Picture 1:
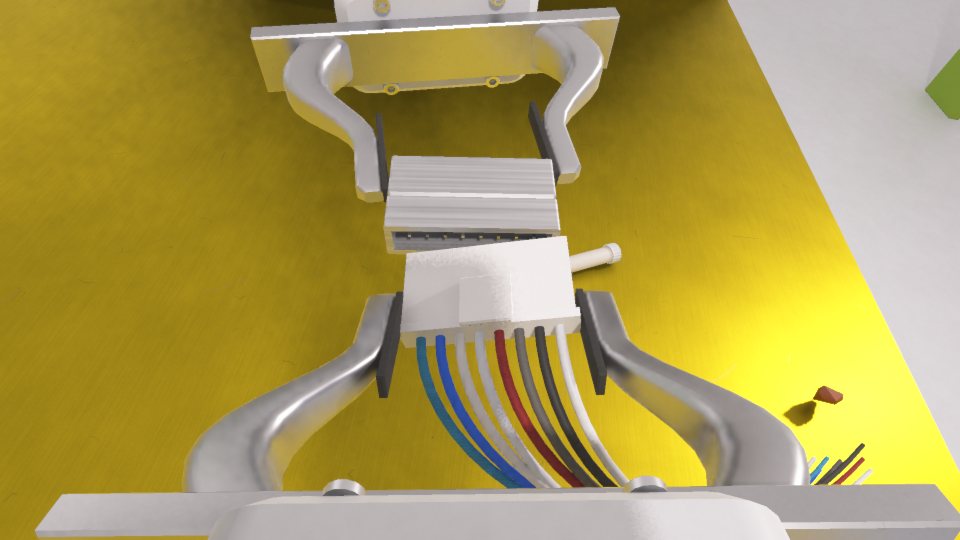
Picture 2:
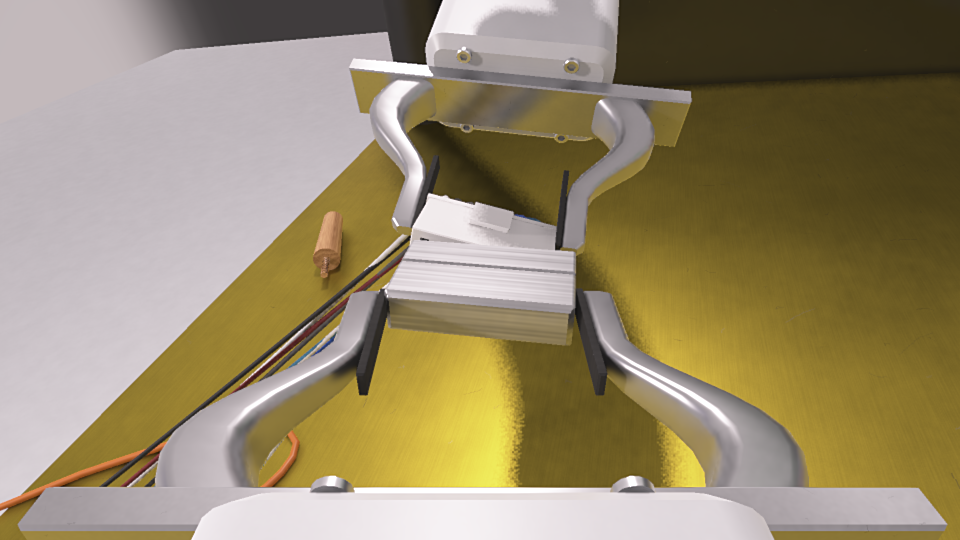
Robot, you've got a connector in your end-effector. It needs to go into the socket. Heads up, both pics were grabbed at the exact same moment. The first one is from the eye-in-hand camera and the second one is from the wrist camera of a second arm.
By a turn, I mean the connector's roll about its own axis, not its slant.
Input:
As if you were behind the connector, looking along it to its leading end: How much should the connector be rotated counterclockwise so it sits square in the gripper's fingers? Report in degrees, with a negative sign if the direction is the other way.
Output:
-8
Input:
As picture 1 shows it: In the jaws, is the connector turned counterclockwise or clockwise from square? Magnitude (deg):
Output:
counterclockwise, 8 deg
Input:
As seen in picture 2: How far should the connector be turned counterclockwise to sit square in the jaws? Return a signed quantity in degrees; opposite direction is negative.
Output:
8
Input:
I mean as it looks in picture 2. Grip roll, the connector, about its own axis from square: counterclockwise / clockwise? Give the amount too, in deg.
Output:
clockwise, 8 deg
